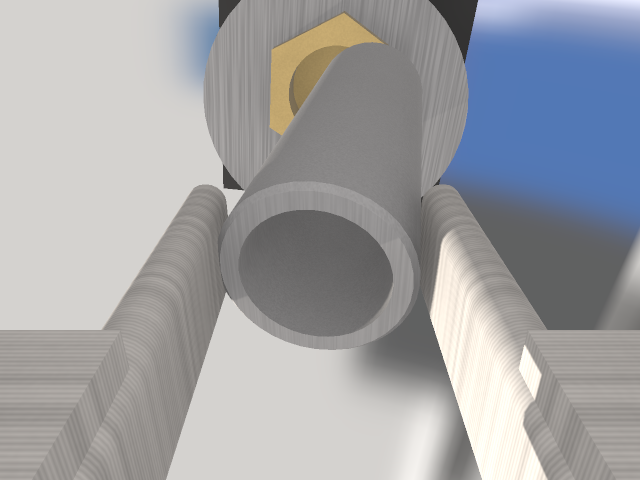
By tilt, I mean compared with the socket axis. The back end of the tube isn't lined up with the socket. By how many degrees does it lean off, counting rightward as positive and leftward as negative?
-5°
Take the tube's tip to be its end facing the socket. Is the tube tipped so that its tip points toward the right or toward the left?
Its tip points toward the right.
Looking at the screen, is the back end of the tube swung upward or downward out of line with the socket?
downward
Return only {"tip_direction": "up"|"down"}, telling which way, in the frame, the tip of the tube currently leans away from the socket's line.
{"tip_direction": "up"}
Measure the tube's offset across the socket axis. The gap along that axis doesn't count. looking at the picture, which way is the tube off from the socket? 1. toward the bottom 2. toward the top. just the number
2
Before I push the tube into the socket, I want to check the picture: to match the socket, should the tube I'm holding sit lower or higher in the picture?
lower
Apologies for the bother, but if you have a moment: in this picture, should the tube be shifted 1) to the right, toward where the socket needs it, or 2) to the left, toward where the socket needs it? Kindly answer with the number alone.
2
